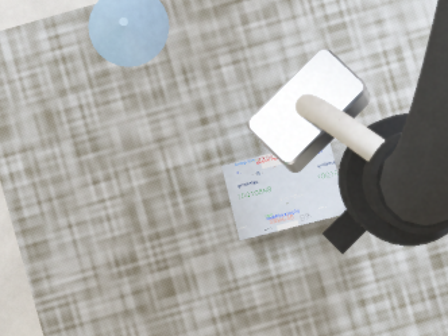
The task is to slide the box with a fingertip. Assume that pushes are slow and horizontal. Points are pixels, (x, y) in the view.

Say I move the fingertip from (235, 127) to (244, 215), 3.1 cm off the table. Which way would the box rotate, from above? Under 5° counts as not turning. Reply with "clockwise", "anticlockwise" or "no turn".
anticlockwise
